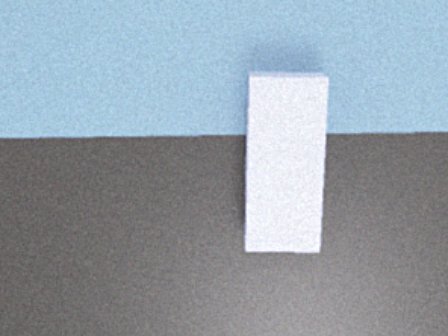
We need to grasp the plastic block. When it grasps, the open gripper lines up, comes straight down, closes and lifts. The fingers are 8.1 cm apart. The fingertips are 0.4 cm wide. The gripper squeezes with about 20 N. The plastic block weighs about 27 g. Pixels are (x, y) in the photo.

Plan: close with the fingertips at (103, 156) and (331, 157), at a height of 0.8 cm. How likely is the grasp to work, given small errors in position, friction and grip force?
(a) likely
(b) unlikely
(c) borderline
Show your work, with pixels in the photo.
Way in: clear.
The fingers overlap it by 1.1 cm from their tips.
Width at the pads: 2.6 cm
Once gripped, the pads press on it head-on.
Weight: about 27 g
Center of mass: (283, 162), 0.1 cm horizontally from the middle of where it's gripped
The pads can hold that.
Answer: a
